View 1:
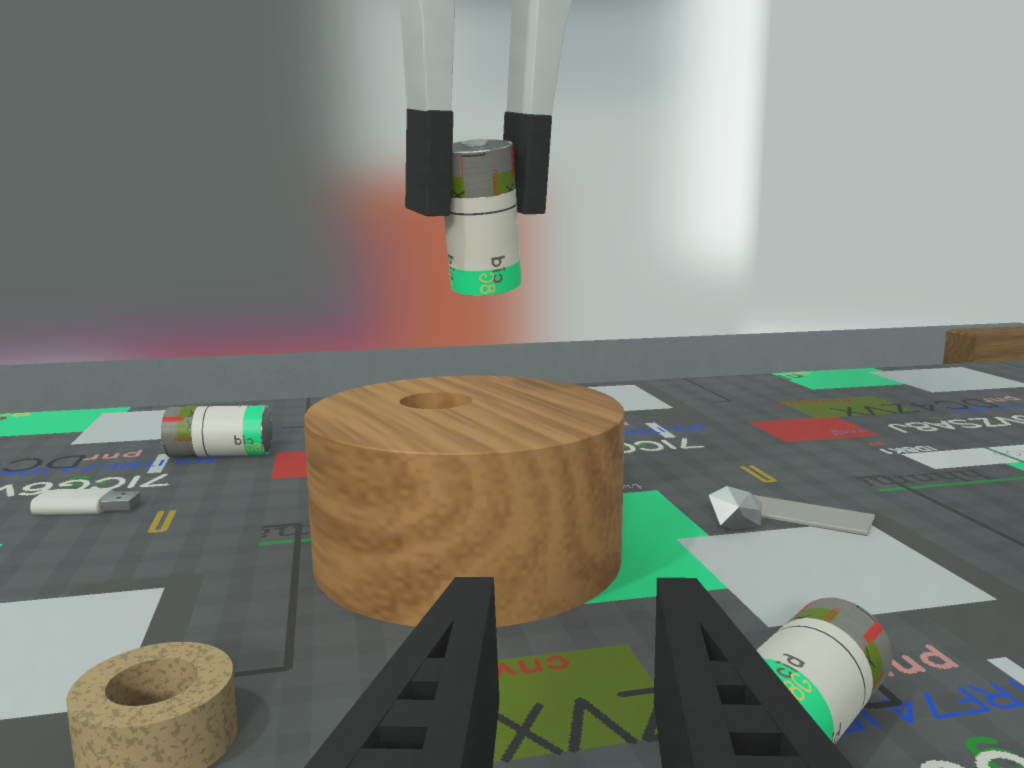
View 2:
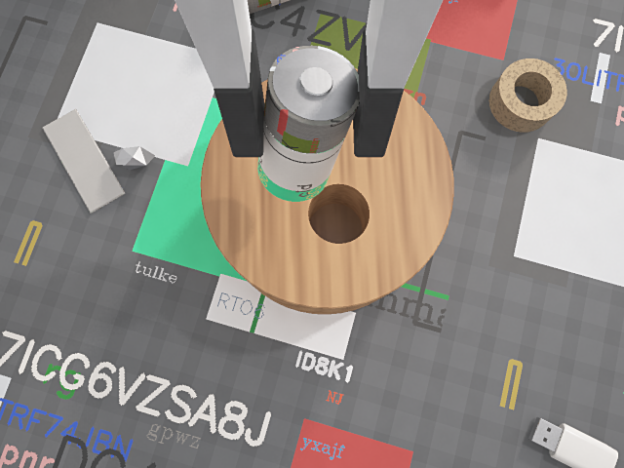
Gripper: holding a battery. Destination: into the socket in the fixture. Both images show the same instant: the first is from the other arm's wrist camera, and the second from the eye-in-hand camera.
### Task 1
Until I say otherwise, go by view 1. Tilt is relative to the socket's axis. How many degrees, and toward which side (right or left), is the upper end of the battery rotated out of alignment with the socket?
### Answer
4° to the left
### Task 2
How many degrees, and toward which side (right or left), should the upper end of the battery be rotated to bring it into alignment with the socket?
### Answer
4° to the right
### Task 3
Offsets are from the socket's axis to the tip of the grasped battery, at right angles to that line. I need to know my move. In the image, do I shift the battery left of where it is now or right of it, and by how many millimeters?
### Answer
Left of it, 19.4 mm
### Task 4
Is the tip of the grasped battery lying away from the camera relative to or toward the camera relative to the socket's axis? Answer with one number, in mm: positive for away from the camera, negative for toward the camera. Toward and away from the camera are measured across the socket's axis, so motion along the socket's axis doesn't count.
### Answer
2.4
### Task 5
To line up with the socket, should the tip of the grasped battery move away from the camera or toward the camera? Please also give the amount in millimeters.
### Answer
Toward, 2.4 mm
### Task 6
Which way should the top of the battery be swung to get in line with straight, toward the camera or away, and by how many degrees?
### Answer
Away from the camera, 12°
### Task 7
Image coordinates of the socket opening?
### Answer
(436, 400)
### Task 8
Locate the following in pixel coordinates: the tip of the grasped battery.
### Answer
(486, 284)
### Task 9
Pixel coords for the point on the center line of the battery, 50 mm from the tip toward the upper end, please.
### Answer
(474, 145)
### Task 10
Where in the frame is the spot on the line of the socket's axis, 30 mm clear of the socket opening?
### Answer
(433, 320)
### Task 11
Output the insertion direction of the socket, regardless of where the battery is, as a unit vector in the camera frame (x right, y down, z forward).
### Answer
[0.01, 0.98, 0.21]
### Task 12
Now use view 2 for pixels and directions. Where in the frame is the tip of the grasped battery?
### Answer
(293, 169)
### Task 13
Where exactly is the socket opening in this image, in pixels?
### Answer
(338, 213)
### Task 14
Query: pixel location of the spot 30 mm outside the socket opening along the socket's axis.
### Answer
(343, 194)
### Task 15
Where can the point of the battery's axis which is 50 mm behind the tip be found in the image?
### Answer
(315, 83)
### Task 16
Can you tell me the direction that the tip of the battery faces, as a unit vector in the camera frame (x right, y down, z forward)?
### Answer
[-0.15, 0.35, 0.92]
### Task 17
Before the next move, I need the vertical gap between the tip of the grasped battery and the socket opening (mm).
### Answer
42.5 mm
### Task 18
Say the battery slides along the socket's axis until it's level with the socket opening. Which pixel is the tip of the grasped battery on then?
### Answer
(296, 200)
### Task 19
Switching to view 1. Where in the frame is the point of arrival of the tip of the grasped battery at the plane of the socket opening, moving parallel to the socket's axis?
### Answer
(487, 397)
